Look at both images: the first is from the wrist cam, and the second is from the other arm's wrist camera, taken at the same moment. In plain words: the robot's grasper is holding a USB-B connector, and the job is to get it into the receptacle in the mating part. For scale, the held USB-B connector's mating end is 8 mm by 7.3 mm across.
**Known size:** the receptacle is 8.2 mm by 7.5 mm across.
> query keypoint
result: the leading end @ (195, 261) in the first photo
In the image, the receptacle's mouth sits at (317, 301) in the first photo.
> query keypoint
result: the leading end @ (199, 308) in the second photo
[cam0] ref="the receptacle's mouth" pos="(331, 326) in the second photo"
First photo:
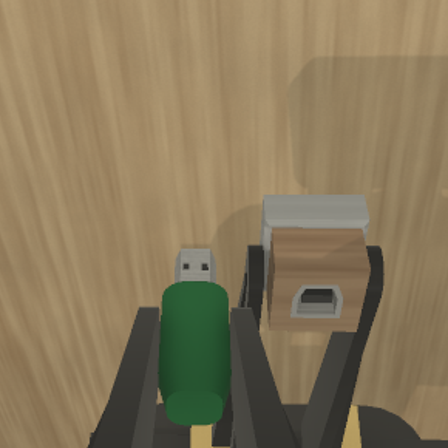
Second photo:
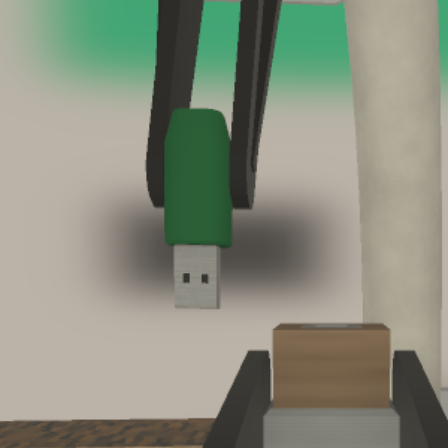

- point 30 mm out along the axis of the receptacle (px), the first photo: (332, 417)
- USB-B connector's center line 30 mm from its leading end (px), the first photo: (194, 377)
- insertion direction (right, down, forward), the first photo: [0.04, -0.73, 0.68]
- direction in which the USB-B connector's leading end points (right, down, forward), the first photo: [0.03, -0.71, 0.71]
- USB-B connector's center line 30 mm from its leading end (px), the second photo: (199, 150)
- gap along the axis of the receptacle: 3 mm
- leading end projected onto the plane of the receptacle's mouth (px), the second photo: (199, 321)
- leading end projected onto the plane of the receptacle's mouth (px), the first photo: (195, 253)

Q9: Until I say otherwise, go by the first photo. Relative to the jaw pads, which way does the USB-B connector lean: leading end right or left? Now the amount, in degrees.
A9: 0.0°

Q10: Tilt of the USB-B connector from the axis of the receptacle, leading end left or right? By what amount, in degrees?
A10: left, 1.2°

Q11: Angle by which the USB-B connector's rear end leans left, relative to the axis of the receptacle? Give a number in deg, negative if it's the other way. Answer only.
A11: -1.2

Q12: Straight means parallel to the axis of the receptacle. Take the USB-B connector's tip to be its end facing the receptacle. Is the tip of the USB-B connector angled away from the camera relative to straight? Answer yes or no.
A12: yes

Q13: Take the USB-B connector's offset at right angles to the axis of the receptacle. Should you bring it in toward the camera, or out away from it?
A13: Out away from it

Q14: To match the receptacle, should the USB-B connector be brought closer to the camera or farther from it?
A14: Farther
